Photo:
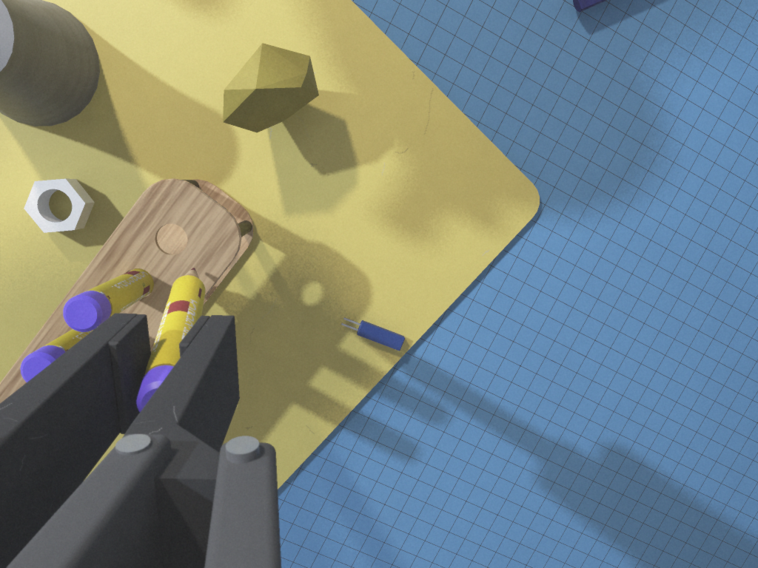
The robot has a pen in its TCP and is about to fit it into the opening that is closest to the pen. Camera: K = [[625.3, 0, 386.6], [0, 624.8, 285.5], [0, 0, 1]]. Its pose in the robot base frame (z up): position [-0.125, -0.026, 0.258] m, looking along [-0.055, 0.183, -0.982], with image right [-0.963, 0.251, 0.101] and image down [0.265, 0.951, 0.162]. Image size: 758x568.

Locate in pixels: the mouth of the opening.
(171, 239)
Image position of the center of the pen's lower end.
(193, 269)
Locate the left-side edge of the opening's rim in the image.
(155, 239)
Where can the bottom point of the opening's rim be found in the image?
(172, 255)
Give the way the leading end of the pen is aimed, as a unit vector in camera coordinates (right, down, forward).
[-0.21, -0.34, 0.92]
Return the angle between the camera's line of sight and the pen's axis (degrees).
19 degrees
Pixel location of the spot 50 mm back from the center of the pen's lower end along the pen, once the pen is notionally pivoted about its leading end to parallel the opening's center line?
(154, 295)
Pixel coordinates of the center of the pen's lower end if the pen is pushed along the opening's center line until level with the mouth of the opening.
(195, 267)
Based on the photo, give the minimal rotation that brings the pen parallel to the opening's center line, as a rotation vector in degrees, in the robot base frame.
[12, 4, 0]
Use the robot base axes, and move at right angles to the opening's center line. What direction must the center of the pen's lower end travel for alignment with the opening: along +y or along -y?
-y
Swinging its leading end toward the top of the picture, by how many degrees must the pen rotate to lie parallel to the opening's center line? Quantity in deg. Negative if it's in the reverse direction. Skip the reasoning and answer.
-10
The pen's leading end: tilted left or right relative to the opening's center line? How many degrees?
Left, 6 degrees
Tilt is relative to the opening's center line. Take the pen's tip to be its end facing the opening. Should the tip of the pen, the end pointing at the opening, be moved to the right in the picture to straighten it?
Yes
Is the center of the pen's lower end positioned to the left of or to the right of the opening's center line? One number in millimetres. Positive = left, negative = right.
-7.5
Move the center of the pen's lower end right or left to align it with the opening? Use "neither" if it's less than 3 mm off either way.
Left
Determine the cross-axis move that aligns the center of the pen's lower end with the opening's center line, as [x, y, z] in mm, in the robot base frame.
[4.8, -11.3, 0.0]
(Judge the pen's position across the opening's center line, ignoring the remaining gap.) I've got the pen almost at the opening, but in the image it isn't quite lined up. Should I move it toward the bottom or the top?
top
